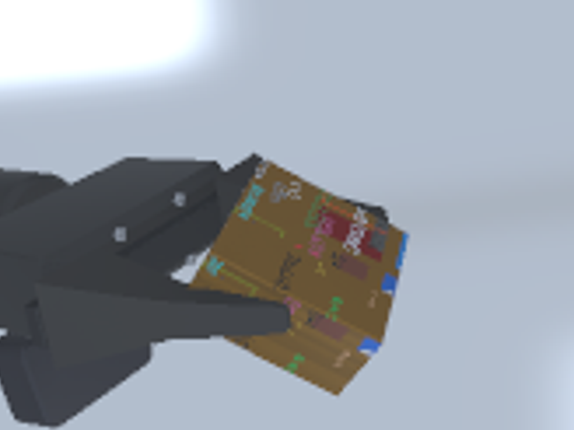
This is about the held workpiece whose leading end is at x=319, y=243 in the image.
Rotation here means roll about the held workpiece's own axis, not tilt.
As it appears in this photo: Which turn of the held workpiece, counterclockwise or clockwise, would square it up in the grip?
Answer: Clockwise

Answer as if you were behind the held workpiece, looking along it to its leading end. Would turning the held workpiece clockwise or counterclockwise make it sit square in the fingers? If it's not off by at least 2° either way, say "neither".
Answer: Counterclockwise

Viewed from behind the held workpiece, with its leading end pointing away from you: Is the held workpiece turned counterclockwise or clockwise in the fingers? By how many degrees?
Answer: Clockwise, 16.6°
